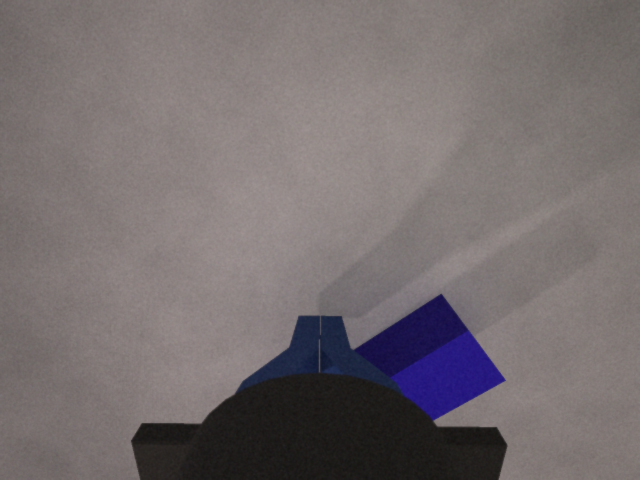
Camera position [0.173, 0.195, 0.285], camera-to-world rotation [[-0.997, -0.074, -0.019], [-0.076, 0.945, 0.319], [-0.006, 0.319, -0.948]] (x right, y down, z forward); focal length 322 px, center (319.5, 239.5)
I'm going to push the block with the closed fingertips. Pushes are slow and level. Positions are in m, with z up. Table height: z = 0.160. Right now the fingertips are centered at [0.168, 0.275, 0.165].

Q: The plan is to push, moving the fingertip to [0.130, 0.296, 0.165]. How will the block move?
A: It slides, and turns counterclockwise by about 45° (seen from above).

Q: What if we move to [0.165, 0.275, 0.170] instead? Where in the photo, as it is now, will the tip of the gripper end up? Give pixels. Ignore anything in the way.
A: [325, 334]

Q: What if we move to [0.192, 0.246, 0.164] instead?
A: [266, 260]
